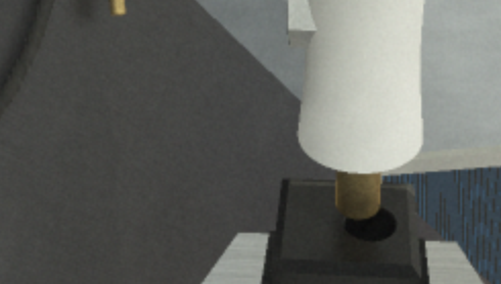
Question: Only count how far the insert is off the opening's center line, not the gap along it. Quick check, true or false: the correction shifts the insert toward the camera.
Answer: True
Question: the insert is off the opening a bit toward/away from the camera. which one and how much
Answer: away, 1.8 mm
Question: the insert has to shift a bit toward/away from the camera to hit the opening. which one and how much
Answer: toward, 1.8 mm
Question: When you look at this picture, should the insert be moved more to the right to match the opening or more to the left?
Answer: right
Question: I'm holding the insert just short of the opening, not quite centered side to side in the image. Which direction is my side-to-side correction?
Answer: Rightward.
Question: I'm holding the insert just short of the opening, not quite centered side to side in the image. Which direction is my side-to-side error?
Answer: Leftward.
